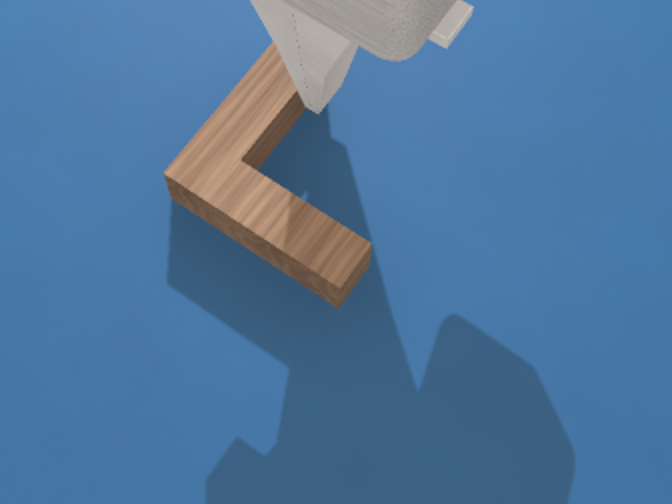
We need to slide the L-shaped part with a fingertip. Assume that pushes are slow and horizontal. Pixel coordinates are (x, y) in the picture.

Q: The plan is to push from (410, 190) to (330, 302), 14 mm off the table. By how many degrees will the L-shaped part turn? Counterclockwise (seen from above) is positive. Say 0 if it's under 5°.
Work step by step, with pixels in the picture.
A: In the picture, it goes mostly down.
The center of mass is at (265, 171).
The push's line passes right of the center of mass.
Pushing down, right of the center of mass, turns it clockwise.
Answer: -28
